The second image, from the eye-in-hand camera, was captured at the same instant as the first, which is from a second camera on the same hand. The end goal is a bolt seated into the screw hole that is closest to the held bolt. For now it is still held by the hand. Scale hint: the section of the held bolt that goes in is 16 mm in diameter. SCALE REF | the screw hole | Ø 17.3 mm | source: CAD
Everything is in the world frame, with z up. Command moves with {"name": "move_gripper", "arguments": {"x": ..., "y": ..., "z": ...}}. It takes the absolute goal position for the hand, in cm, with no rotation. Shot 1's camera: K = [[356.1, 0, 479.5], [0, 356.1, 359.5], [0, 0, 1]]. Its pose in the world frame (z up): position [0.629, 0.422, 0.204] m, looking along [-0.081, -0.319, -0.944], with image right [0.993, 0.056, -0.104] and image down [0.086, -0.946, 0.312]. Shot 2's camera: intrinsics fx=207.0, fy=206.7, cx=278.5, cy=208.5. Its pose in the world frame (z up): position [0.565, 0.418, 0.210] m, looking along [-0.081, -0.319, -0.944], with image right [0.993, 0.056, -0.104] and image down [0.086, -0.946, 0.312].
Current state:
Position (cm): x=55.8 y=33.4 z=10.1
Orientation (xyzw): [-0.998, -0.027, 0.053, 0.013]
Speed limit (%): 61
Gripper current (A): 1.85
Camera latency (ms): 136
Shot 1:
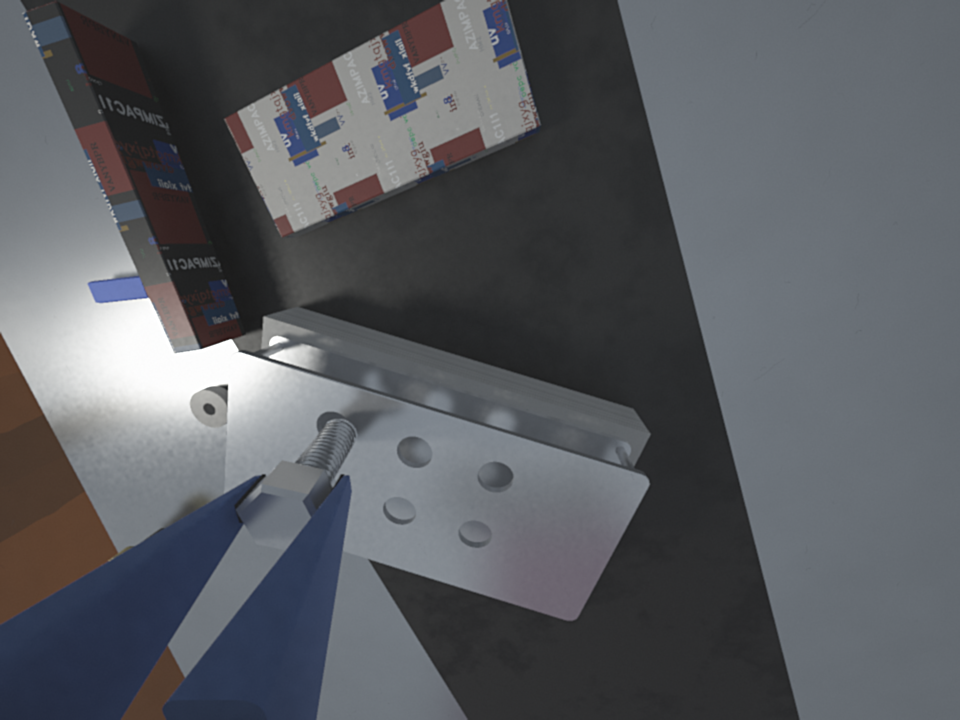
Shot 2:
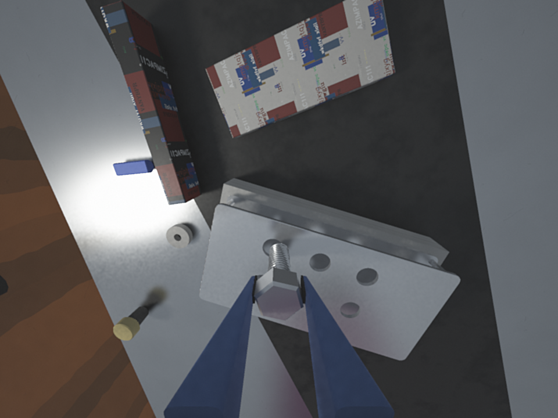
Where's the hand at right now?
x=55.8 y=33.4 z=10.1
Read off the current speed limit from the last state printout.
61%
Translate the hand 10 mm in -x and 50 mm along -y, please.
{"name": "move_gripper", "arguments": {"x": 54.8, "y": 28.4, "z": 10.1}}
